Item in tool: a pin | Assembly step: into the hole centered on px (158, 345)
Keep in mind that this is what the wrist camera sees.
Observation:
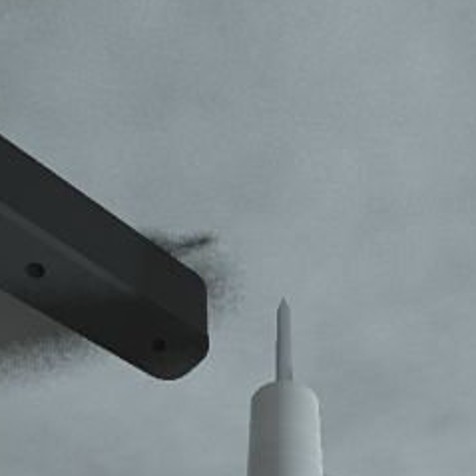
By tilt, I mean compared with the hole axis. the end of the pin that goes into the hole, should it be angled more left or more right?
left

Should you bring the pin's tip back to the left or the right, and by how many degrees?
The left, 7°

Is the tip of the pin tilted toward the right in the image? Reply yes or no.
yes

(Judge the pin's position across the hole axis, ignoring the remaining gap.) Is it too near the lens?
Yes

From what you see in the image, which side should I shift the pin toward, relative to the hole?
The left
